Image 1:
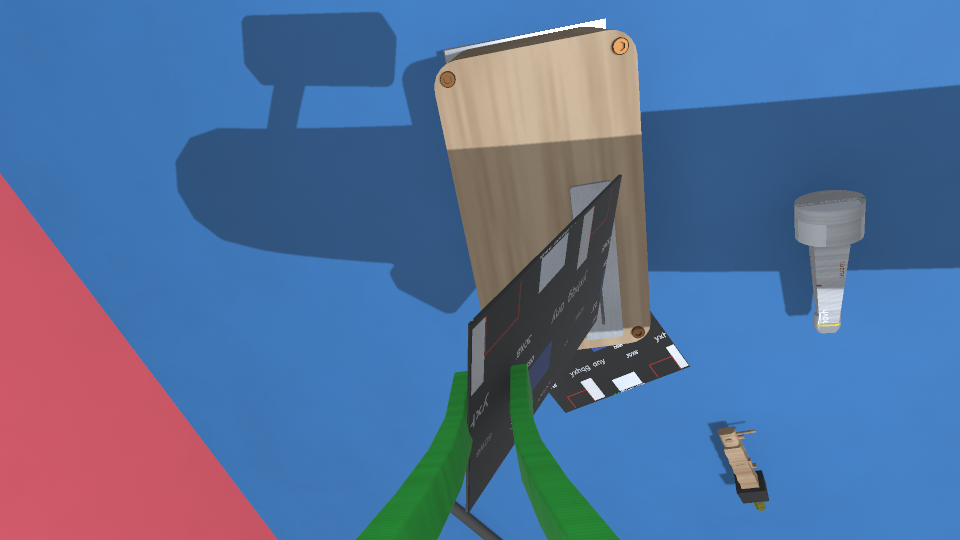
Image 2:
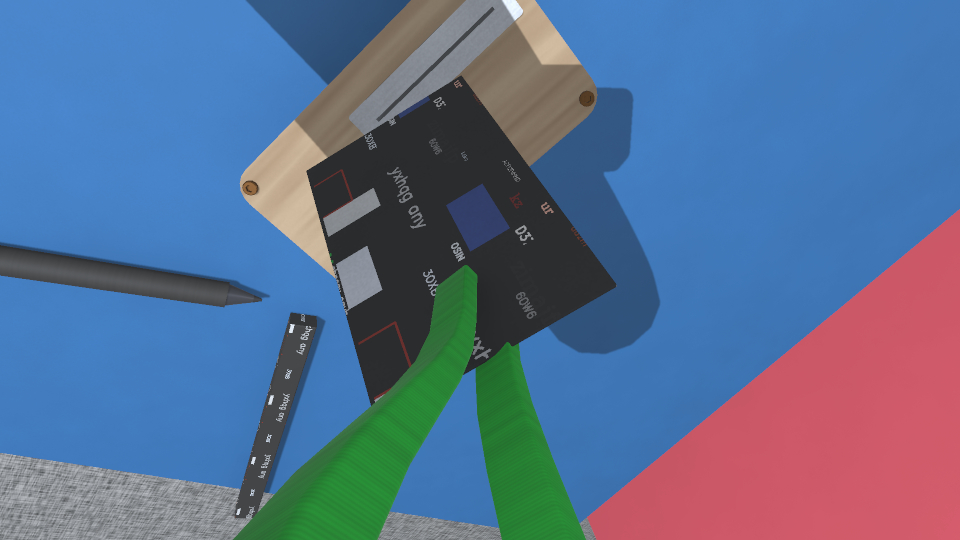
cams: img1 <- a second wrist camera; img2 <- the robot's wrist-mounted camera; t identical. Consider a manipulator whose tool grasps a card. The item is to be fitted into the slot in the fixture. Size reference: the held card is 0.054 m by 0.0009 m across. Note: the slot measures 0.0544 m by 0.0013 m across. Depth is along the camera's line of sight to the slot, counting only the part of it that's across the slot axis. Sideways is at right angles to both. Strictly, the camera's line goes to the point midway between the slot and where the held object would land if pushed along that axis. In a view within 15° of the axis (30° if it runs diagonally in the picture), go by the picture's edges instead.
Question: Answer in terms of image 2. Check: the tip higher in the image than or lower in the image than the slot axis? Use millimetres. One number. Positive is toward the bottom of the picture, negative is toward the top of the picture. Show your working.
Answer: Tip at [383, 124], slot at [433, 66]
Gap along the axis ≈ 31.8 mm
Pushed straight in, it lands at [391, 108]
Its miss has a component of 42.4 px toward the bottom of the picture
Scale that way ≈ 3.04 px/mm
Offset = 42.4 / 3.04 = 13.9 mm
So: 13.9
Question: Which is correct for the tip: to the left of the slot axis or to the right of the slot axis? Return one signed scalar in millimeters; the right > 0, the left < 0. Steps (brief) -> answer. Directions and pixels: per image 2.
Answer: Tip at [383, 124], slot at [433, 66]
Gap along the axis ≈ 31.8 mm
Pushed straight in, it lands at [391, 108]
Its miss has a component of 43.8 px to the left
Scale that way ≈ 2.9 px/mm
Offset = 43.8 / 2.9 = 15.1 mm
So: -15.1
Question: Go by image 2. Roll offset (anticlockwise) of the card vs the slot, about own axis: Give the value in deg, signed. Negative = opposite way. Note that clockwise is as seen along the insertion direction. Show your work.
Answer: Across its tip, its midline runs from [310, 169] to [457, 78]
Matched to the slot, that would run from [324, 180] to [447, 63]
So it's rolled about 13° clockwise
So: -13
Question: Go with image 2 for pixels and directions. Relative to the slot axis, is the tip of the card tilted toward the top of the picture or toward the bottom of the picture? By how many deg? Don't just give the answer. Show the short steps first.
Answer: Tip at [383, 124]
50 mm back along its center line: [436, 234]
If it were straight, that would be at [361, 164]
The difference has a component of 79.6 px toward the bottom of the picture
At about 4.32 px/mm, that's 79.6 / 4.32 = 18.4 mm
Its rear end leans asin(18.4 / 50) = 22° that way, so its tip points toward the top of the picture
So: 22° up
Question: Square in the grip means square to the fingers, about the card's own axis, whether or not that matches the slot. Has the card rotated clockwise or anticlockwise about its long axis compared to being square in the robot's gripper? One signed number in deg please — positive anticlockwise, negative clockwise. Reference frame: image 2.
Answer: -14
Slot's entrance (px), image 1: [598, 266]
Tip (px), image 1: [607, 253]
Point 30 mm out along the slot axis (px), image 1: [612, 304]
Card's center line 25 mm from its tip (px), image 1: [578, 289]
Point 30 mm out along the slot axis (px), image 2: [432, 73]
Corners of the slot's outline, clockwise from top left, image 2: [378, 117], [489, 8], [492, 11], [380, 120]
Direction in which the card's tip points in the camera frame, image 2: [-0.37, -0.70, 0.62]
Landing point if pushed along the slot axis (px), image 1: [592, 218]
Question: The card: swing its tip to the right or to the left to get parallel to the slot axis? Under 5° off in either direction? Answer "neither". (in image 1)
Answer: Left
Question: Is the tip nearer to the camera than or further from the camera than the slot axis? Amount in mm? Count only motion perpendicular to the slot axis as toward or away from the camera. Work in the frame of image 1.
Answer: 20.0 mm nearer
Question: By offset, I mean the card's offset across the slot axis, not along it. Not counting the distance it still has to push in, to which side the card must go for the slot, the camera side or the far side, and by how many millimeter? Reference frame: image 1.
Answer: To the far side, 20.0 mm.
